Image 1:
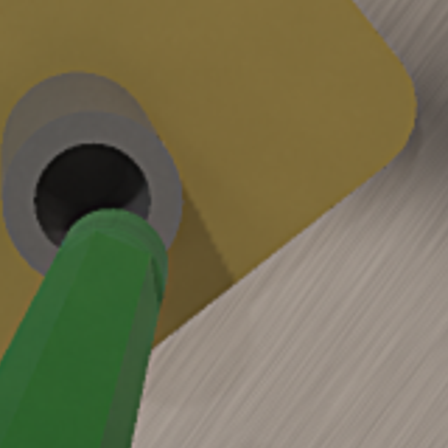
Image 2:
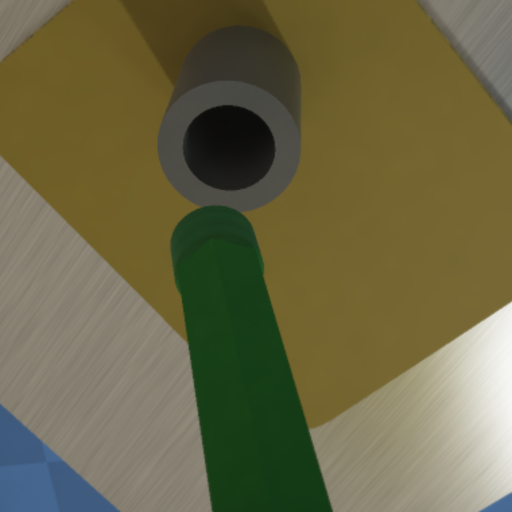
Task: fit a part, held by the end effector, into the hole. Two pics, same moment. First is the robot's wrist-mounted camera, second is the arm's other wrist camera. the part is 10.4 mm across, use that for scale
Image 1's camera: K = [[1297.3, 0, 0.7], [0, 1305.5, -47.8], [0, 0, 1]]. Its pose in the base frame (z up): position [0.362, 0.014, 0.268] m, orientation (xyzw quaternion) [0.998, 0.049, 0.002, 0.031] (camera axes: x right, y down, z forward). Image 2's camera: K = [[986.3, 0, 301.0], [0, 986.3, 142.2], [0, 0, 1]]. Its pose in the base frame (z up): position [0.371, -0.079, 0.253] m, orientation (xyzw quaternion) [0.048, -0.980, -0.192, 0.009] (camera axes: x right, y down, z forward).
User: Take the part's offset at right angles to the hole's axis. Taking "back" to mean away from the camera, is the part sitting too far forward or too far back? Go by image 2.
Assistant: too far back

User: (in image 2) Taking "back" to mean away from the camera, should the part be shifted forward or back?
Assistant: forward

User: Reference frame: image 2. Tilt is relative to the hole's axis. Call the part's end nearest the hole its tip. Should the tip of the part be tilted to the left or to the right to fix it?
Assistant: The tip should be tilted to the right.

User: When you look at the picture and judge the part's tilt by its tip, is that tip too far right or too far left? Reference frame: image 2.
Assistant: The tip is too far left.
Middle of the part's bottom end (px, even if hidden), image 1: (114, 260)
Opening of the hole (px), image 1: (92, 201)
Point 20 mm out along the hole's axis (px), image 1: (106, 251)
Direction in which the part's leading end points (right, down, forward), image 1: [0.19, -0.05, 0.98]
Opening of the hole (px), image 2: (229, 148)
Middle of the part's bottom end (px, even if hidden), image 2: (212, 239)
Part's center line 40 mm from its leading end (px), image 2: (260, 460)
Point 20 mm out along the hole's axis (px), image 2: (218, 208)
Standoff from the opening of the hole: 26.7 mm
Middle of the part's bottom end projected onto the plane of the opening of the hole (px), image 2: (227, 155)
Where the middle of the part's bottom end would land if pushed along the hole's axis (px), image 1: (94, 192)
